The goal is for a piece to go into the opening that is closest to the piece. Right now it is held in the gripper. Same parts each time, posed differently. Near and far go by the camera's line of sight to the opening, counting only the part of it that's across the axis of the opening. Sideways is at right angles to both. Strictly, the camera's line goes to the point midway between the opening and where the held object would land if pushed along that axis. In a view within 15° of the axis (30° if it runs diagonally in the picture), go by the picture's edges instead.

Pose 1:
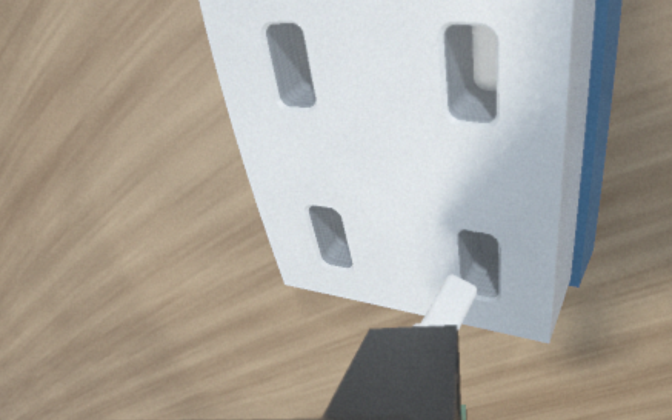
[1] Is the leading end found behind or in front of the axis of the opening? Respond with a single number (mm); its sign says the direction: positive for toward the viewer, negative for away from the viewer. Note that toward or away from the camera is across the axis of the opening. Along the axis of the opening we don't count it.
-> -2.3

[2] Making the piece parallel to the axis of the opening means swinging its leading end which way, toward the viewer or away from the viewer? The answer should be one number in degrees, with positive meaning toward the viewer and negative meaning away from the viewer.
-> -3

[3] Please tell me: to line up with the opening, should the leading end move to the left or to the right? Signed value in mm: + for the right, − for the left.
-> 1.4

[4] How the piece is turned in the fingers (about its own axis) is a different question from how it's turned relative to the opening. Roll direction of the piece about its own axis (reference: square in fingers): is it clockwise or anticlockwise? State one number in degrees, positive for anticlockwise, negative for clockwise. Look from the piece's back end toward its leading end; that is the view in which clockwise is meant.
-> -23

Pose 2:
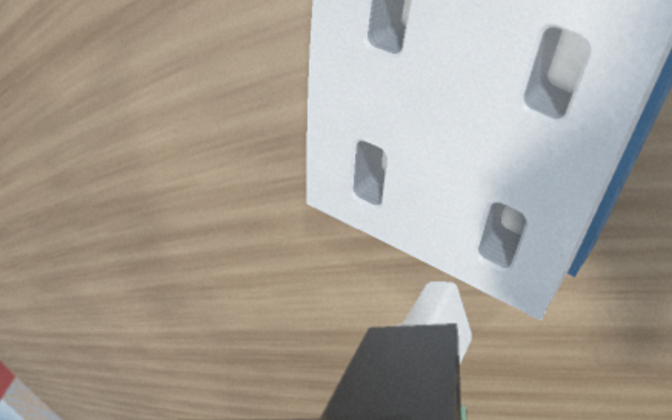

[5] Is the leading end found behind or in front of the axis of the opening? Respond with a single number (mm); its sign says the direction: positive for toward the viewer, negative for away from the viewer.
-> -2.7

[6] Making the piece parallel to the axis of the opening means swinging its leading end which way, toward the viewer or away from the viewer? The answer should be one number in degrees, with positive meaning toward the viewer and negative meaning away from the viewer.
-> 5

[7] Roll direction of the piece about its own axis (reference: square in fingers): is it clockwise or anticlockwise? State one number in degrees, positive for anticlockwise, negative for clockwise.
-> 12

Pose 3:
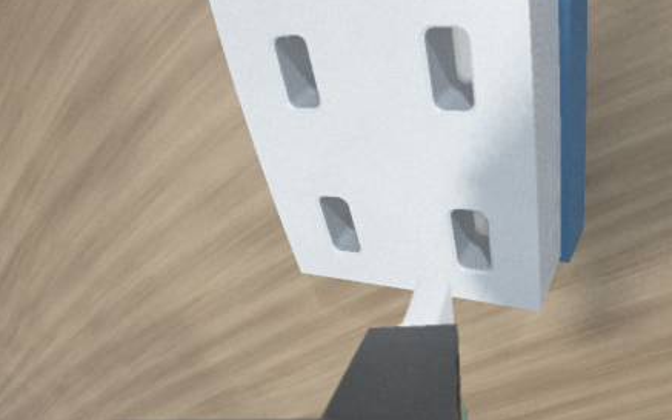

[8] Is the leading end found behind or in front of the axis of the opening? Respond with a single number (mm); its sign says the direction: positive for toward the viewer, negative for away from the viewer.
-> 2.0

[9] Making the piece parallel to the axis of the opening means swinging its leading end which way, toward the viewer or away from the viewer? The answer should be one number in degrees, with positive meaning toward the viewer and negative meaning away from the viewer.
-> 5

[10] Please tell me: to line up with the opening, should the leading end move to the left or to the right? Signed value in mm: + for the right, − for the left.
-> -0.2

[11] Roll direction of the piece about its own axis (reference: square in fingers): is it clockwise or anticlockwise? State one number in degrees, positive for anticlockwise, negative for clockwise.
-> 0

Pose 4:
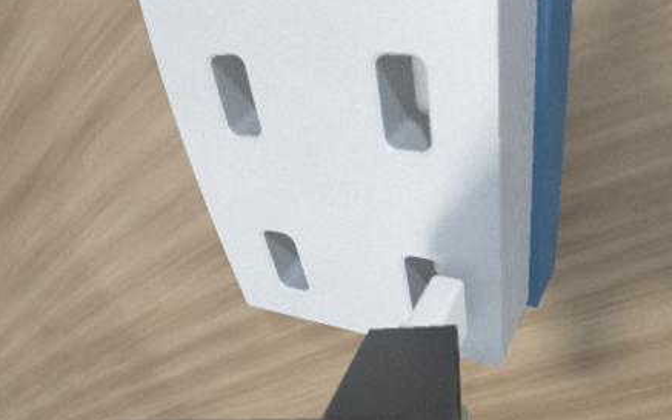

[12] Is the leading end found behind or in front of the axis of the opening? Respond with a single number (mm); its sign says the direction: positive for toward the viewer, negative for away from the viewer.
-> 3.5

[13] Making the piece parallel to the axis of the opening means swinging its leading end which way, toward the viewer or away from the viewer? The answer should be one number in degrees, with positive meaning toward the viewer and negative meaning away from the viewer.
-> 0

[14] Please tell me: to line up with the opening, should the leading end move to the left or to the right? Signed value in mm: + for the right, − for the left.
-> -6.1

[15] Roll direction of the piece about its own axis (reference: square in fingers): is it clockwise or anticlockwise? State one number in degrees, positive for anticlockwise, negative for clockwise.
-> 0

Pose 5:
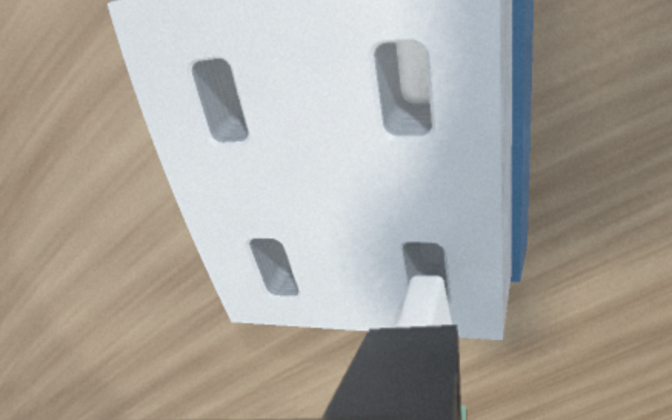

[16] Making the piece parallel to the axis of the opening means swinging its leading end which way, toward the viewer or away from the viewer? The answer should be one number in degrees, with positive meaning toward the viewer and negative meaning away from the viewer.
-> 0

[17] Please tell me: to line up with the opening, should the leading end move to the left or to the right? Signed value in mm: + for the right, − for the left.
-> -3.0

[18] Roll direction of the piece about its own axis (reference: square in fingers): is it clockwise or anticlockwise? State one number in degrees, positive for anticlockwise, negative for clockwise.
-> 4

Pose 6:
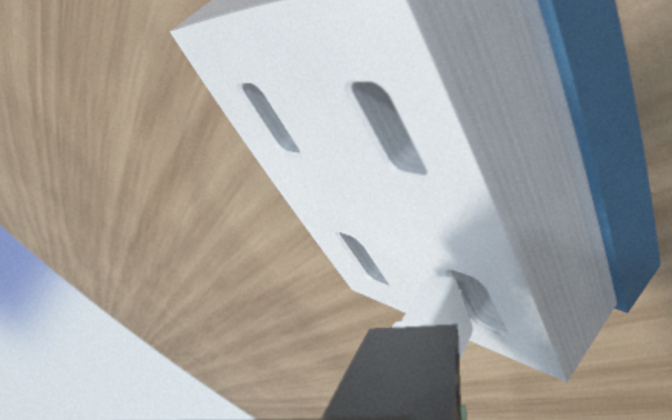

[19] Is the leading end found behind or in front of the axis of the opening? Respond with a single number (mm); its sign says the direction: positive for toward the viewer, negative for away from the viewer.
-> -3.6

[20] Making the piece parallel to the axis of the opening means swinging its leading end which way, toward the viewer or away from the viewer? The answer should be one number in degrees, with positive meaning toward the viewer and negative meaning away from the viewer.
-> 20

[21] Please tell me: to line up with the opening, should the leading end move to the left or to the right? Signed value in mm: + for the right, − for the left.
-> 4.7

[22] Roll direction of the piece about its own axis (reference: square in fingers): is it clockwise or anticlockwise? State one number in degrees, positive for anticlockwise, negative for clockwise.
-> 13

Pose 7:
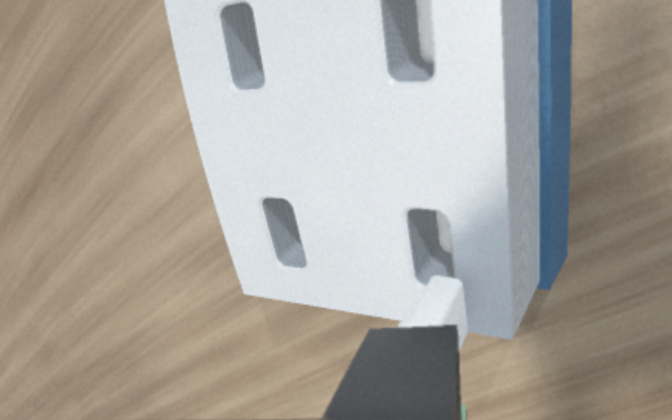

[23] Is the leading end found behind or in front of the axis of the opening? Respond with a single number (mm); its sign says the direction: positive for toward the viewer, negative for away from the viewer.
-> -7.6

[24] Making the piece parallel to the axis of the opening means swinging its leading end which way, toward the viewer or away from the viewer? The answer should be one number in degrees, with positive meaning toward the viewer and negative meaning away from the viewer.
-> -7

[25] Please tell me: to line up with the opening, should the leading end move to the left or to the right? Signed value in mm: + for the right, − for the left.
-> -10.2

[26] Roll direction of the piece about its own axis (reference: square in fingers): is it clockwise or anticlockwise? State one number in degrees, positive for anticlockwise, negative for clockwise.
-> 2

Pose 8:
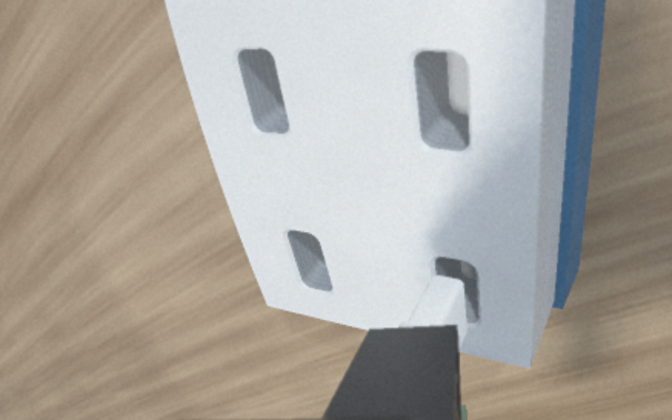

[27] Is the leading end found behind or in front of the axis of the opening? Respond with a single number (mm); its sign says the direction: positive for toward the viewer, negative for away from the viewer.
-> 0.0

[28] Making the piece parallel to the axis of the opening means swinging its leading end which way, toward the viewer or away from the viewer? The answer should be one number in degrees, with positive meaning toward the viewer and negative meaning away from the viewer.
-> 0

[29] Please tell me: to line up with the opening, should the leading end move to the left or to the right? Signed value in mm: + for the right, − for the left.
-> 0.0

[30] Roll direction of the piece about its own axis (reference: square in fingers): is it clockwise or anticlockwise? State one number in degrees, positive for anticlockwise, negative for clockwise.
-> 0
